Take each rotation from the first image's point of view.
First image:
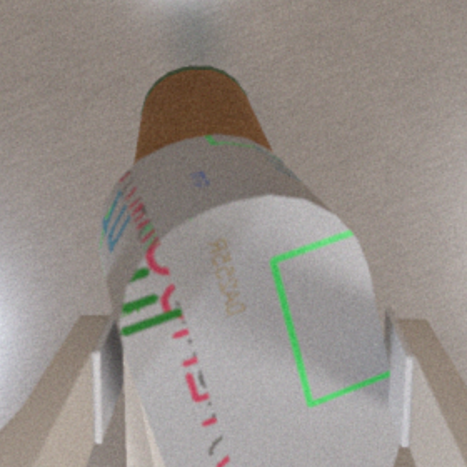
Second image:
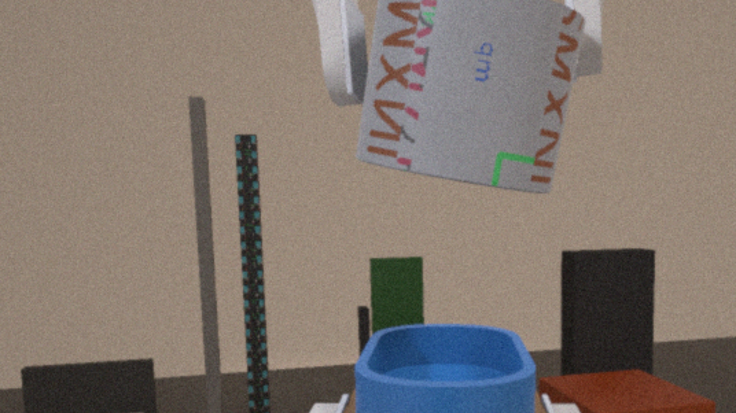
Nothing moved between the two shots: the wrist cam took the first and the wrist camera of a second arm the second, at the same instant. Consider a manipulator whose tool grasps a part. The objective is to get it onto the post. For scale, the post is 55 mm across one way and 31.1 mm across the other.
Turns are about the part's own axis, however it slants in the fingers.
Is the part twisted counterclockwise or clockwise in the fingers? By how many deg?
counterclockwise, 15°
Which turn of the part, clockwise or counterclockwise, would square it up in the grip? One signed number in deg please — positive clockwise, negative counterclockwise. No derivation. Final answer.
15
